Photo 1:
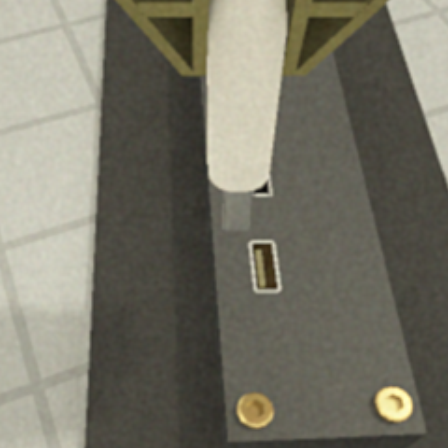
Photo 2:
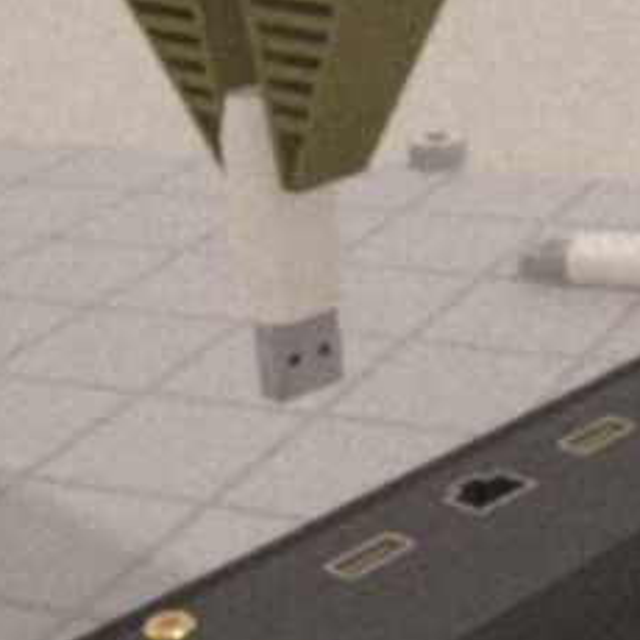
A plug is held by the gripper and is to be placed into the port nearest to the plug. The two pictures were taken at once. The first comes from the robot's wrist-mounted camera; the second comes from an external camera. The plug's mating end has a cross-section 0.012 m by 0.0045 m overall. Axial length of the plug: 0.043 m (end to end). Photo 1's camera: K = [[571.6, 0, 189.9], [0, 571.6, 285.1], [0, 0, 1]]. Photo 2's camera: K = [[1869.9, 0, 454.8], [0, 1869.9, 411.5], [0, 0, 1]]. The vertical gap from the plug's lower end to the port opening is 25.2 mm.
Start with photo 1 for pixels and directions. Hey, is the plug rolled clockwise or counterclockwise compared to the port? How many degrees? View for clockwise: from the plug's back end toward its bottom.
clockwise, 2 degrees
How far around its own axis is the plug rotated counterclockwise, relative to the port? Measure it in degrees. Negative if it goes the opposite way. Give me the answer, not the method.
-2
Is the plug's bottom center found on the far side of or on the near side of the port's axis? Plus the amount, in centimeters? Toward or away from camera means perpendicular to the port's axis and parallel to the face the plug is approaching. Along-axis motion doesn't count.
near side, 0.40 cm
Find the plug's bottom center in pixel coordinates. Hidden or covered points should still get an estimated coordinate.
(235, 204)
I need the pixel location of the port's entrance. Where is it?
(264, 266)
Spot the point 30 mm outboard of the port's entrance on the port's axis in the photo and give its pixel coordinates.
(284, 176)
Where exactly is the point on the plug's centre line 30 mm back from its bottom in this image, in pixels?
(242, 61)
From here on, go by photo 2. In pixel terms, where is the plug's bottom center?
(303, 389)
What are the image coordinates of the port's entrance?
(370, 555)
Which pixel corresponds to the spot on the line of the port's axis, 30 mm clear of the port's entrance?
(351, 366)
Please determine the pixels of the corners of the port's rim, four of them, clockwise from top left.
(328, 567), (388, 535), (411, 544), (350, 576)
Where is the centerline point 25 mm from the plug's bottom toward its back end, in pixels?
(285, 219)
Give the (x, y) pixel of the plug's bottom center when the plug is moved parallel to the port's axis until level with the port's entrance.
(320, 545)
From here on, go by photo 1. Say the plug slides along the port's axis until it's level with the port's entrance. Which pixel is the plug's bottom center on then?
(227, 275)
